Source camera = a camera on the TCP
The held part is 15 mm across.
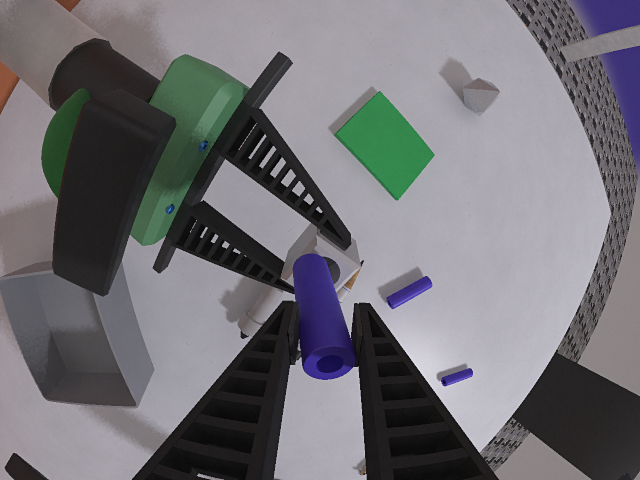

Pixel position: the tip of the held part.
[310, 269]
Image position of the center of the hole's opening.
[321, 273]
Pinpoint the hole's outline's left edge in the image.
[302, 271]
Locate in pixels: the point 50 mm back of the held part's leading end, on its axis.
[328, 357]
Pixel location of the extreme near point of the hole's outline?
[322, 256]
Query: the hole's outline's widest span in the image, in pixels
38 px
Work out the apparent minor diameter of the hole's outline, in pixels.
32 px
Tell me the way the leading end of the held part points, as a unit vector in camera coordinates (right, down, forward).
[-0.14, -0.40, 0.91]
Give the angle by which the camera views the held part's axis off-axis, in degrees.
31°
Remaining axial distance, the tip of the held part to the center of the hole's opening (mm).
4 mm
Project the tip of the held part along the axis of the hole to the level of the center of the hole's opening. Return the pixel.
[310, 264]
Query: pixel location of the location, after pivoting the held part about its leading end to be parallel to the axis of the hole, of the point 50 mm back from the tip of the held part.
[300, 359]
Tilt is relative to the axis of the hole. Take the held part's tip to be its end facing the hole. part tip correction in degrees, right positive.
9
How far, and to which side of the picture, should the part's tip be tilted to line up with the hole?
9° to the right
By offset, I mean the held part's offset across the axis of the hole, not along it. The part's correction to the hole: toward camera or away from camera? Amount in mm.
Away from camera, 4 mm.
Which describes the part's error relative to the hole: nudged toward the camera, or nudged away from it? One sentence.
It's nudged toward the camera.
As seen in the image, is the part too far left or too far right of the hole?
Too far left
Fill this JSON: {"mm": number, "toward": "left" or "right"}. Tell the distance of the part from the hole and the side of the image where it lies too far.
{"mm": 5, "toward": "left"}
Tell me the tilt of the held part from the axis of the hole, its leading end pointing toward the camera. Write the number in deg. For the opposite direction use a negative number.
-1
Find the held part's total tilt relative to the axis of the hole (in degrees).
9°
